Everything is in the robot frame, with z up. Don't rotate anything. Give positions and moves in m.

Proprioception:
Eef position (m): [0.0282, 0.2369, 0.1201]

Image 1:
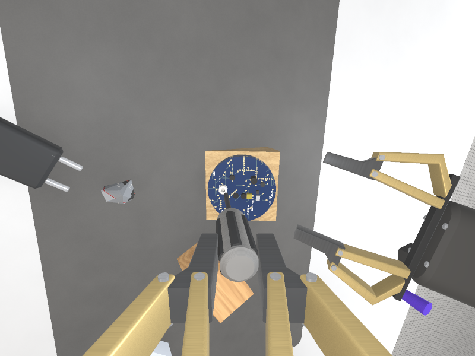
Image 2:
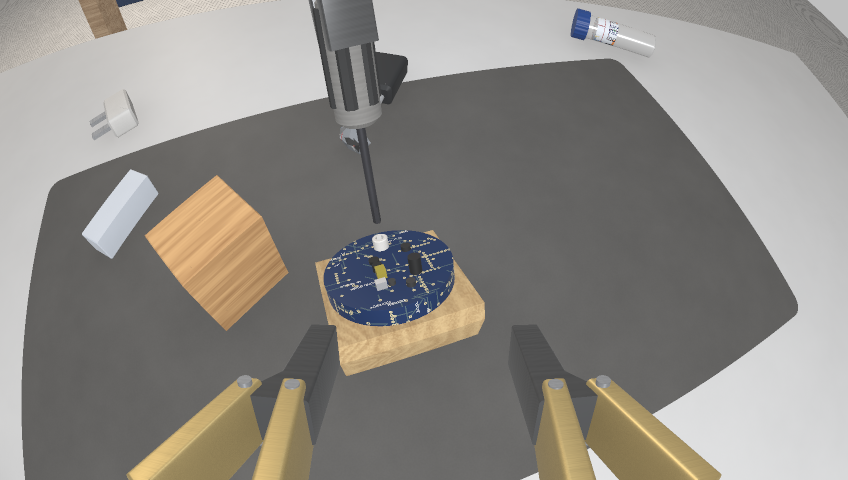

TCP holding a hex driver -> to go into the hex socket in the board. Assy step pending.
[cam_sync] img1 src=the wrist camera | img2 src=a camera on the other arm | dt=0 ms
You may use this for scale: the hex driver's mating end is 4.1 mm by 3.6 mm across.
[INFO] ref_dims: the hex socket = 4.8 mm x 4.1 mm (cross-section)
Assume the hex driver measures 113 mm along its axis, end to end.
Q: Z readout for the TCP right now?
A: 0.1201
